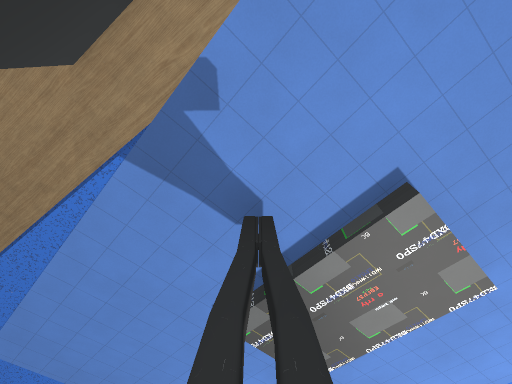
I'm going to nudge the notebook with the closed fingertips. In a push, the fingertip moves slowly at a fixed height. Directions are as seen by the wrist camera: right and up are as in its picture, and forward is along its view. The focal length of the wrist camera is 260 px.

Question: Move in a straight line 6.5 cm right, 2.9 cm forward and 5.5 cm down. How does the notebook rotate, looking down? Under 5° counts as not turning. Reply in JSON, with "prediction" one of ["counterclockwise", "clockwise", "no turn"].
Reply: {"prediction": "no turn"}

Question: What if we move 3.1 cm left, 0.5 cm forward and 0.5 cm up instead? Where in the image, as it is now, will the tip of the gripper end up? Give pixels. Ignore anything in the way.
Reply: (205, 219)
